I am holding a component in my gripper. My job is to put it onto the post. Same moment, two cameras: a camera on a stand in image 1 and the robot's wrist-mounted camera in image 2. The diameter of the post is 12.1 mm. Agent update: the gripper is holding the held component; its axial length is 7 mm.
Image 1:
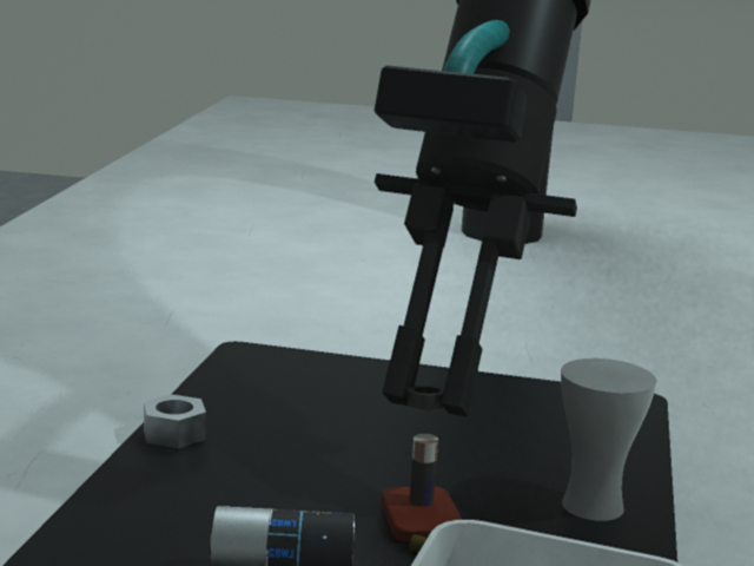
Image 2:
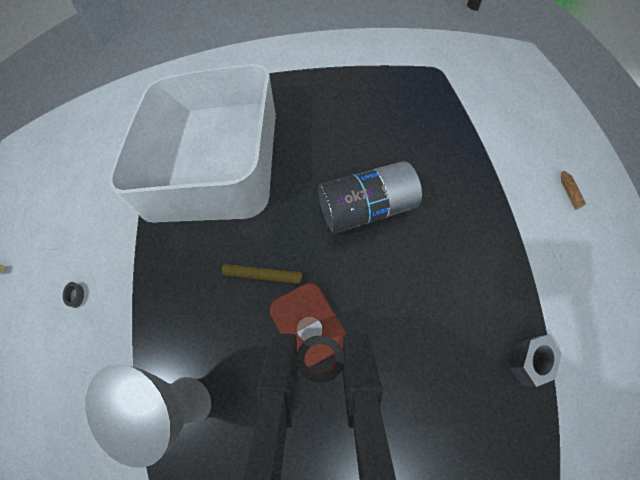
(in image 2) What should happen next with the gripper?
Tilt the component's back end 4 deg to the left and 6 deg toward the top of the picture, pivoting on its bottom. Move the component 4.7 mm to the left and 13.7 mm toward the top of the picture. Then slide it straight on.
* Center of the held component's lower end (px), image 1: (426, 404)
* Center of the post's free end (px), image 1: (426, 438)
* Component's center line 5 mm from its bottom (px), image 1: (426, 394)
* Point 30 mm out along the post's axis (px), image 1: (430, 381)
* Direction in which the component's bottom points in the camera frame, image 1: [-0.02, 0.98, 0.17]
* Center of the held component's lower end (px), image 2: (319, 357)
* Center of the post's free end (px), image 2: (309, 329)
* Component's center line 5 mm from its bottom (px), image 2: (320, 359)
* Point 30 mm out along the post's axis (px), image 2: (307, 322)
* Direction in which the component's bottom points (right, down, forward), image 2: [-0.07, 0.27, 0.96]
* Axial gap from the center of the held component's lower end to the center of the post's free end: 12.1 mm
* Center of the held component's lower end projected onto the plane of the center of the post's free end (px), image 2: (319, 357)
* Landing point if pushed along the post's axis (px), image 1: (425, 426)

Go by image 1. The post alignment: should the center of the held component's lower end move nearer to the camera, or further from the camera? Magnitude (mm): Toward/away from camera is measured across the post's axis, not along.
14.4 mm nearer

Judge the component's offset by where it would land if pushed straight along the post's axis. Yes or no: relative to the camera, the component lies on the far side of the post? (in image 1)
Yes

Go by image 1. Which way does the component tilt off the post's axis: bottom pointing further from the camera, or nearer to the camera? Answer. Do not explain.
Nearer

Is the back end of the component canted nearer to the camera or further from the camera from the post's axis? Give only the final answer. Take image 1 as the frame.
Further
